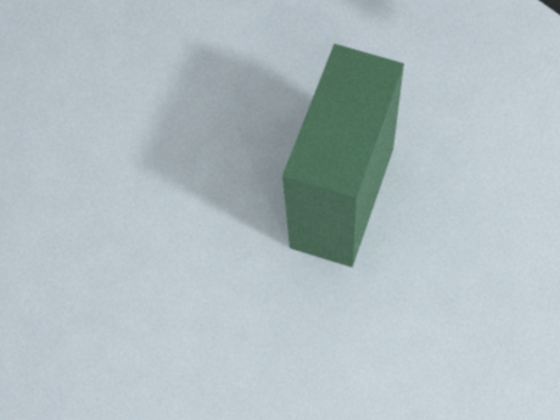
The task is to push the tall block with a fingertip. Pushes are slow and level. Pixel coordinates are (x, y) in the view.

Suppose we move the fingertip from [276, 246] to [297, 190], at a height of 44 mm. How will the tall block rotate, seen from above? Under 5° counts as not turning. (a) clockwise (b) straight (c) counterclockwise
a
